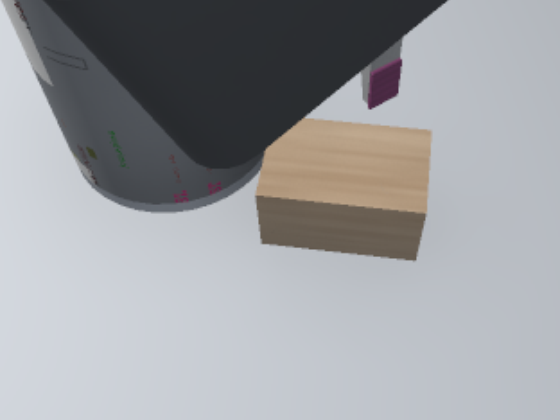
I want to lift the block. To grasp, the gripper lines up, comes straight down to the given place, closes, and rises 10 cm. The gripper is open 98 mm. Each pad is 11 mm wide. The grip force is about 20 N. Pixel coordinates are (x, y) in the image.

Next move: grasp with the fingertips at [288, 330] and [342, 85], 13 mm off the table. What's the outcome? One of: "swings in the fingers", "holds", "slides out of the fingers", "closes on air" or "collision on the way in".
holds
